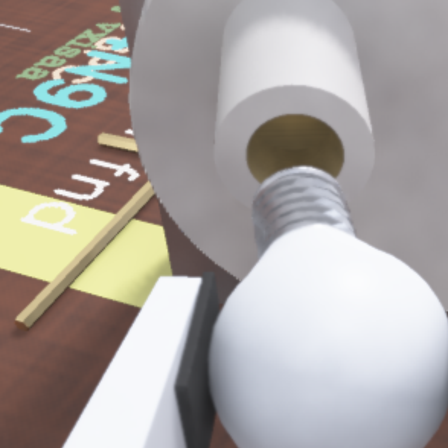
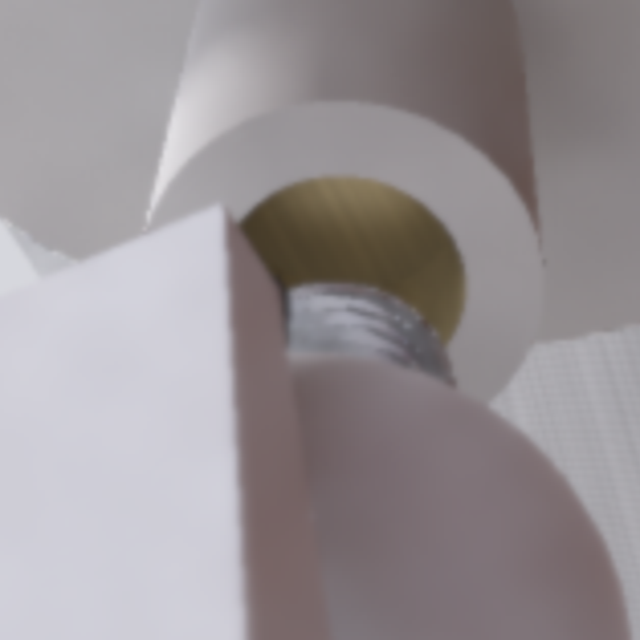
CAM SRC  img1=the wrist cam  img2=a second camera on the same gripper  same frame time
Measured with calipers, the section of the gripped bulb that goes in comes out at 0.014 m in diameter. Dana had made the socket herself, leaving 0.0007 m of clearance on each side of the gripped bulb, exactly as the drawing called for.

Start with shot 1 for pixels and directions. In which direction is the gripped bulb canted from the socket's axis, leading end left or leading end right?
left
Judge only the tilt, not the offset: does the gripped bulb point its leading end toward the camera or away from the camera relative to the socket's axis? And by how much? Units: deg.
toward, 2°
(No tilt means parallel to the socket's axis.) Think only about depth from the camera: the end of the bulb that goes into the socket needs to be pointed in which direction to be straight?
Away from the camera
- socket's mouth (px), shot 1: [295, 156]
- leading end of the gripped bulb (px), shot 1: [298, 203]
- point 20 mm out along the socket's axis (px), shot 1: [299, 234]
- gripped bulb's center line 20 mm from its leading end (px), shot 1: [319, 298]
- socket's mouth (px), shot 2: [342, 288]
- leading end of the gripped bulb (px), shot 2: [337, 389]
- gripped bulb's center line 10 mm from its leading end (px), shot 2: [329, 466]
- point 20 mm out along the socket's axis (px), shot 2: [331, 461]
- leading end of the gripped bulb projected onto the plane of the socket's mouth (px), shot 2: [344, 287]
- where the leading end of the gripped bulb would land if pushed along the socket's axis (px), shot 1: [295, 157]
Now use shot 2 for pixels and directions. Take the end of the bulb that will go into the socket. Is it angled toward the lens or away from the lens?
Away from the lens
